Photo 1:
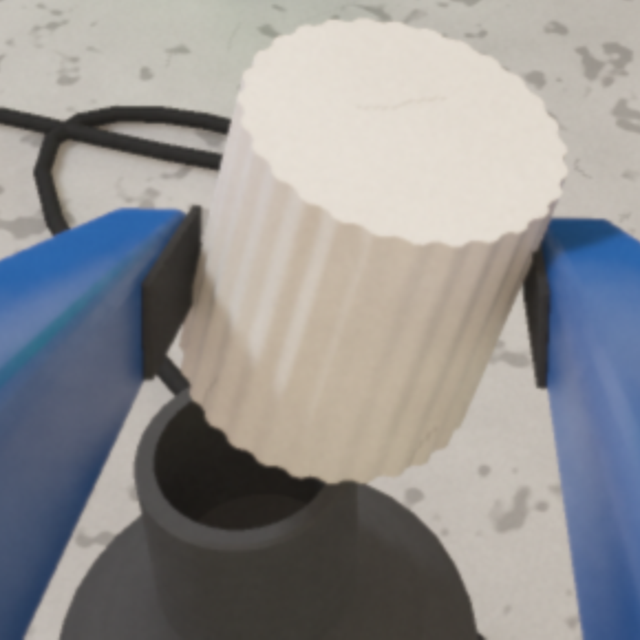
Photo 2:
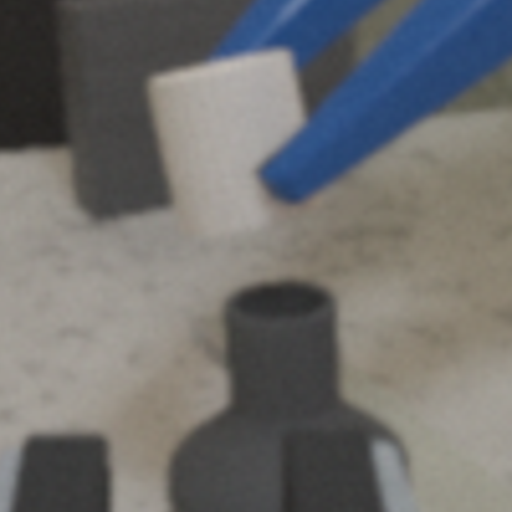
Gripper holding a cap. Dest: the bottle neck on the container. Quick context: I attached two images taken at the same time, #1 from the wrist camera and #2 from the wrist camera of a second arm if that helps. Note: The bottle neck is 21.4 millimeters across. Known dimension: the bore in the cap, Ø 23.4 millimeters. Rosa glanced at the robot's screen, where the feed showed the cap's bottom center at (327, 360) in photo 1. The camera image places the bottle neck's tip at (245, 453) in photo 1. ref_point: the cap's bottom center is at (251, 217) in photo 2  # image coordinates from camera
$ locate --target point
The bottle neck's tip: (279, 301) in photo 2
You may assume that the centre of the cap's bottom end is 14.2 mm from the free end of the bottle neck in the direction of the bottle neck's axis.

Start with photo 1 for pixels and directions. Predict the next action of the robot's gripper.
Tilt the cap's tail end 14.6° left, pivoting on its bottom. Move the cap 8 mm left and 2 mm farther from the camera. Then guide it straight on.

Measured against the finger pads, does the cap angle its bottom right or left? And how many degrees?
14.3° left

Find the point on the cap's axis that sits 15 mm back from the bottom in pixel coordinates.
(366, 245)

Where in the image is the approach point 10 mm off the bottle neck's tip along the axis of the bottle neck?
(237, 386)

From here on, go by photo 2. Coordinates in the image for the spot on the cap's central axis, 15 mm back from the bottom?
(234, 139)

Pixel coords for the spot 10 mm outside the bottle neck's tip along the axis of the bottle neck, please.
(277, 251)

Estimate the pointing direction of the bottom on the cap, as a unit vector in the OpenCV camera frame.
[0.22, 0.98, 0.00]

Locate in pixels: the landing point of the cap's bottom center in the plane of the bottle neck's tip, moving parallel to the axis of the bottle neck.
(255, 287)

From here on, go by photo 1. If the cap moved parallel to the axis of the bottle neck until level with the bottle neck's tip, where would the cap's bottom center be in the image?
(333, 456)

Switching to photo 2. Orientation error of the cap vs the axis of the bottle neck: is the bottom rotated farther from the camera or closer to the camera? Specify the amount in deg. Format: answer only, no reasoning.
11.5° closer

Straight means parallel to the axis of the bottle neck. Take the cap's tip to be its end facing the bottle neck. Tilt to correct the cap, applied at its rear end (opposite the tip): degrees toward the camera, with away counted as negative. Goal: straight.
11.5°

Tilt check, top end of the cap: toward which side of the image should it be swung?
Right
